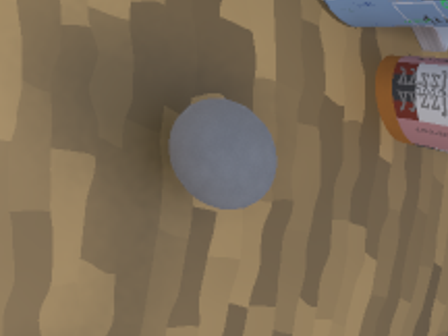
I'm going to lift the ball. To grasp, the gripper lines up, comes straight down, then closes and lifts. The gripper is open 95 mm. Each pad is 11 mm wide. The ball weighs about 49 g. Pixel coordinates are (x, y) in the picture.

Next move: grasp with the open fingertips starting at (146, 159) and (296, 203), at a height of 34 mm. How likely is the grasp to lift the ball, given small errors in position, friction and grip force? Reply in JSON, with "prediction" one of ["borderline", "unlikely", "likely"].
{"prediction": "borderline"}
